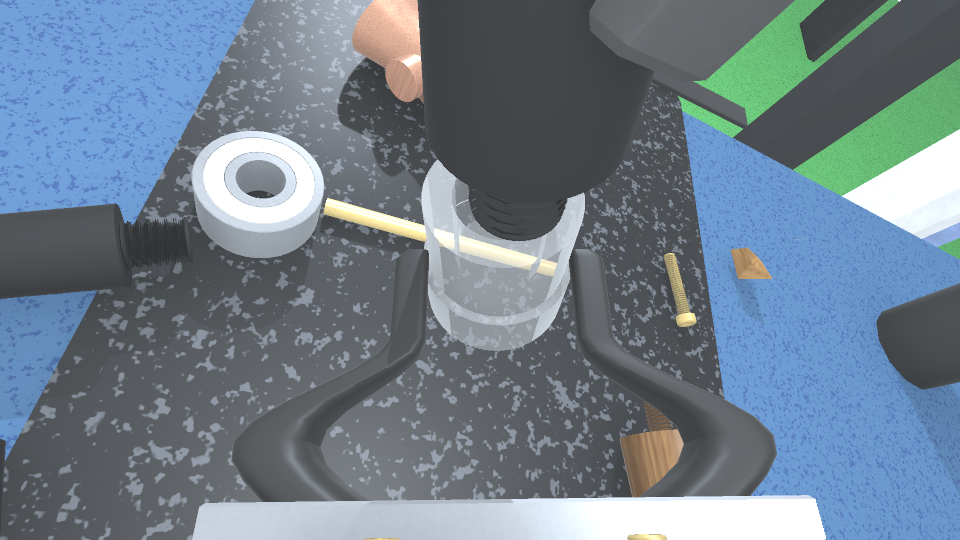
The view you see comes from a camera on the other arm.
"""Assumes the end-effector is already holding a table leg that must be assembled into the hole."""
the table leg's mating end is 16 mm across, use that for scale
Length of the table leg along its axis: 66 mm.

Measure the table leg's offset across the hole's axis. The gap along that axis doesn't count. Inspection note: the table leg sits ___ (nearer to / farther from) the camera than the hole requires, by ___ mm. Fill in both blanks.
Nearer to, 3 mm
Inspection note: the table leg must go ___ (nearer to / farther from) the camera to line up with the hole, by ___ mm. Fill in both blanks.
Farther from, 3 mm
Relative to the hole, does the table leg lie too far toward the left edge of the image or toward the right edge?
It lies too far toward the right edge.
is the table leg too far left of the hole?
no
